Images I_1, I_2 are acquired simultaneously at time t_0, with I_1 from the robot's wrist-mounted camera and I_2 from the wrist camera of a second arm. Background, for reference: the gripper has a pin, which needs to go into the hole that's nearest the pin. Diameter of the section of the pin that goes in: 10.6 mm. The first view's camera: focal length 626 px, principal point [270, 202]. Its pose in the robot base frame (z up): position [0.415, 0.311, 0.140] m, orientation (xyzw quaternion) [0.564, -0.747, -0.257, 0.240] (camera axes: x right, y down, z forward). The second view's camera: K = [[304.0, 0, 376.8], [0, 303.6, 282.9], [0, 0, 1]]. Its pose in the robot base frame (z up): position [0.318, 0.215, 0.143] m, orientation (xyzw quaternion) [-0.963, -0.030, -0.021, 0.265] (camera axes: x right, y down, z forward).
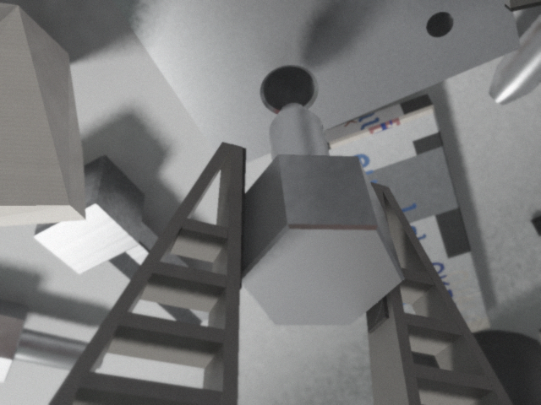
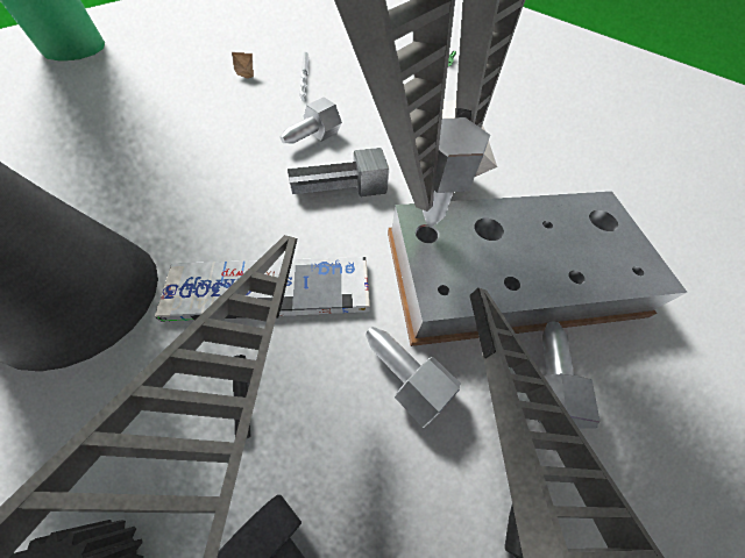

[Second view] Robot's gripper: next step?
It's lined up and straight, so push it straight in.
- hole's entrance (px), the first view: [289, 91]
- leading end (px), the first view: [292, 113]
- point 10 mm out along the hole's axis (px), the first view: [293, 117]
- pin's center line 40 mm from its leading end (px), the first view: [318, 257]
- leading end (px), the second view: [431, 221]
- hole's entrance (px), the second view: [427, 233]
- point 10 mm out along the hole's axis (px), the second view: [431, 220]
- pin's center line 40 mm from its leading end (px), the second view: [453, 147]
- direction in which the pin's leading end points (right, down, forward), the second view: [-0.06, 0.51, 0.86]
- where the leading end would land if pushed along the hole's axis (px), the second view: [427, 233]
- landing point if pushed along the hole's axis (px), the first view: [288, 91]
